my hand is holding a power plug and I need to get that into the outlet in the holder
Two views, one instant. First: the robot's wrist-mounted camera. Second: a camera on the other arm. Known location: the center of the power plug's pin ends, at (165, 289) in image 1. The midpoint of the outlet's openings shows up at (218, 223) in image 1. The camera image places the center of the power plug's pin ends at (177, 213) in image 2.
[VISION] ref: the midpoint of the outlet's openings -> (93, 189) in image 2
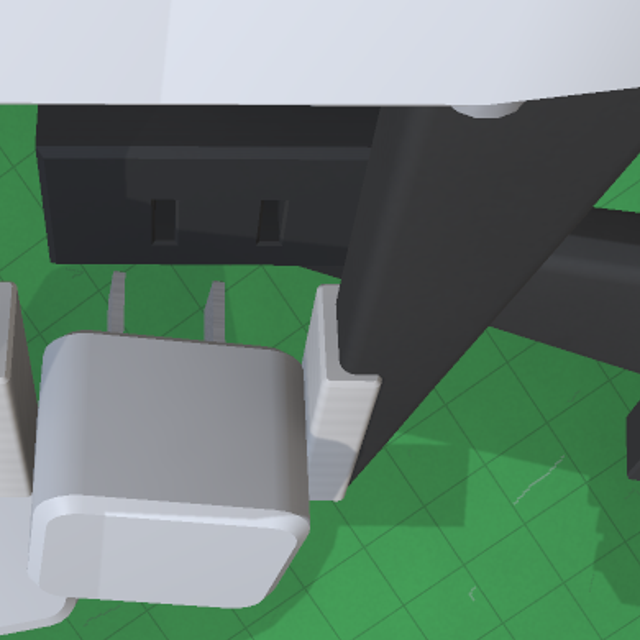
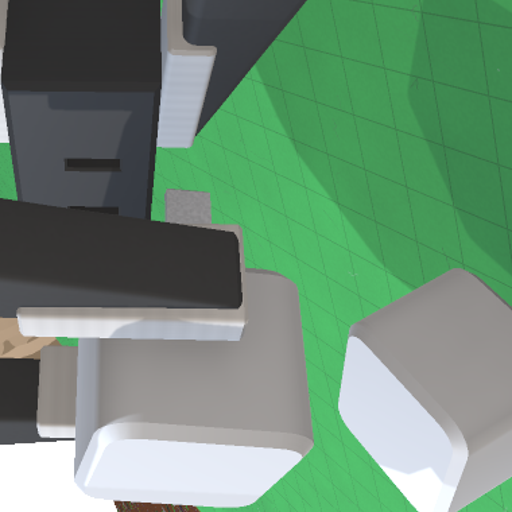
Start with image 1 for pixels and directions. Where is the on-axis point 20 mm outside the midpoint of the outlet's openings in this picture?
(219, 365)

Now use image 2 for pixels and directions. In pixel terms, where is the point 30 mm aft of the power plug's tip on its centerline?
(183, 409)

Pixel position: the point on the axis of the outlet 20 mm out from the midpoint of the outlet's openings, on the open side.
(90, 317)

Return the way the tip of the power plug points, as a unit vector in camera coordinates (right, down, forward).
[0.03, -0.84, 0.54]

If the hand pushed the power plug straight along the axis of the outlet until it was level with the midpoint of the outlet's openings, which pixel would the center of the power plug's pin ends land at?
(177, 212)

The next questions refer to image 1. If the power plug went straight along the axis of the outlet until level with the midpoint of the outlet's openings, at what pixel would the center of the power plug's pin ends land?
(165, 288)

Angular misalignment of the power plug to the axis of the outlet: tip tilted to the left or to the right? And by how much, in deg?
0°

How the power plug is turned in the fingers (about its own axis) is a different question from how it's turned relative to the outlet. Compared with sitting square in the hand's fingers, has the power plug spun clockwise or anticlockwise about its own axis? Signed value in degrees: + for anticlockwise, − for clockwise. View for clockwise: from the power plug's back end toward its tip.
-8

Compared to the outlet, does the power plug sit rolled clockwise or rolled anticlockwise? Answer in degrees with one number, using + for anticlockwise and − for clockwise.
-8

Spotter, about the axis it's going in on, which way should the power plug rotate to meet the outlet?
Counterclockwise

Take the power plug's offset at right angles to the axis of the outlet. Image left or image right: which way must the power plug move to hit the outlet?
Image right

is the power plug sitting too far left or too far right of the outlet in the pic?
too far left

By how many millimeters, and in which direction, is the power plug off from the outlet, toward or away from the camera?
12.3 mm away from the camera
